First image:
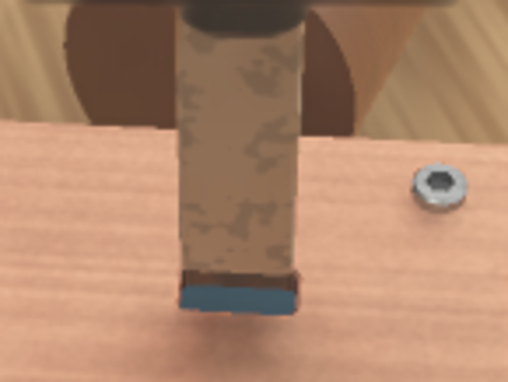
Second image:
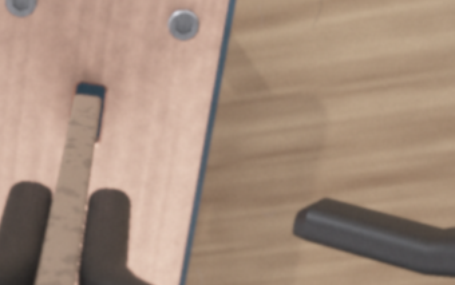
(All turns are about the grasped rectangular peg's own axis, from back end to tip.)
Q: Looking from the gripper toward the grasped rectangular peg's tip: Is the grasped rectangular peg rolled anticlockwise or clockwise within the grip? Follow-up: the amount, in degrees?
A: clockwise, 3 deg
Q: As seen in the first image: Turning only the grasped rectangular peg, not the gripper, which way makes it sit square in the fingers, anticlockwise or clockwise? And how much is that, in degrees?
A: anticlockwise, 3 deg
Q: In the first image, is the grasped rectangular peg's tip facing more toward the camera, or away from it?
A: away
